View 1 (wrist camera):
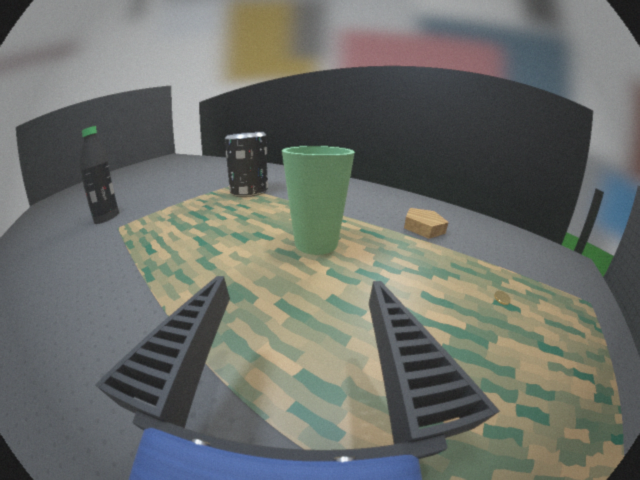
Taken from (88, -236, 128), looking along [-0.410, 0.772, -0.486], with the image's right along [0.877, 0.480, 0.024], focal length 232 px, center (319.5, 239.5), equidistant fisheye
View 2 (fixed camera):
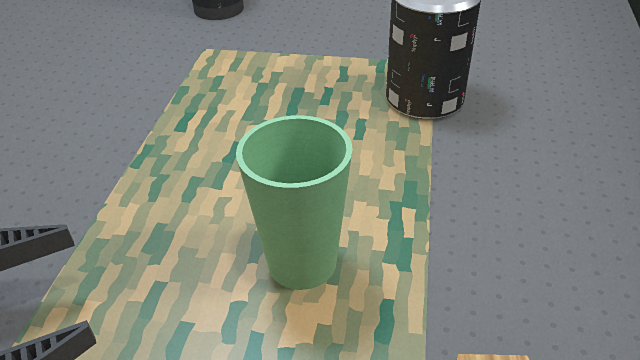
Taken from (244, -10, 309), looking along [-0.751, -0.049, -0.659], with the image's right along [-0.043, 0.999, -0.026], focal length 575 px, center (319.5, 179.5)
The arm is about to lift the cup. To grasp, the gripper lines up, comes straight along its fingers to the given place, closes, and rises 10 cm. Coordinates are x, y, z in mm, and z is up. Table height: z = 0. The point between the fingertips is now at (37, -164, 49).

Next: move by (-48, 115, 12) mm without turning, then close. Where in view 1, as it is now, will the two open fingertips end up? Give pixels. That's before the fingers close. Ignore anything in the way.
(283, 192) and (361, 194)

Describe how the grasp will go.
It's held firmly, and lifts cleanly.

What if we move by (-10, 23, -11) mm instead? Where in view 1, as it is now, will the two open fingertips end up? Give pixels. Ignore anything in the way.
(245, 276) and (364, 279)

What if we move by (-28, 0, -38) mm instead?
(213, 313) and (321, 321)

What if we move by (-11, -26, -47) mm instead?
(205, 357) and (324, 369)

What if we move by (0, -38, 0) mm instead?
(172, 330) and (339, 347)

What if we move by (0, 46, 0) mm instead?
(278, 249) and (391, 252)

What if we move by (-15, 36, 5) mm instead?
(250, 243) and (366, 245)

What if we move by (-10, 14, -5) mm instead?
(234, 275) and (361, 279)

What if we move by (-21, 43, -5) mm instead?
(253, 249) and (360, 251)
